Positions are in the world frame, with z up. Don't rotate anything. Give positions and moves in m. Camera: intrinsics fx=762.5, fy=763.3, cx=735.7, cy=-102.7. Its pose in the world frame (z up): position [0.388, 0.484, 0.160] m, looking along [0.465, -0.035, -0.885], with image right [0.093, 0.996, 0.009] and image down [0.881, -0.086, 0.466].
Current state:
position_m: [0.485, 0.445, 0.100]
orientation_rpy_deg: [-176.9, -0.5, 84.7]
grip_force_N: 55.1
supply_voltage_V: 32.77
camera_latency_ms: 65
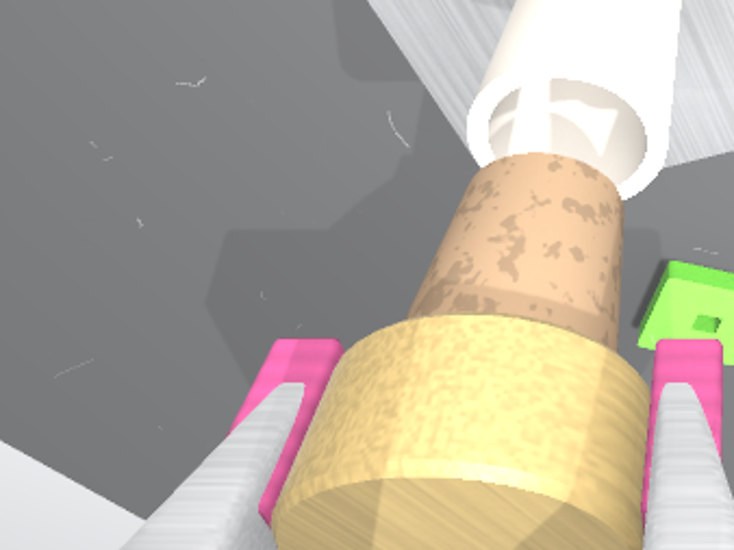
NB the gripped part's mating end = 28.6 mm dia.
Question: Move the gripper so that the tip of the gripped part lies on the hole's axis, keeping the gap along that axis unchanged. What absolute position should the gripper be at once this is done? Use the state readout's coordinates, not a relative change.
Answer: [0.489, 0.444, 0.100]
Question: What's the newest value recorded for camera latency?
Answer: 65 ms
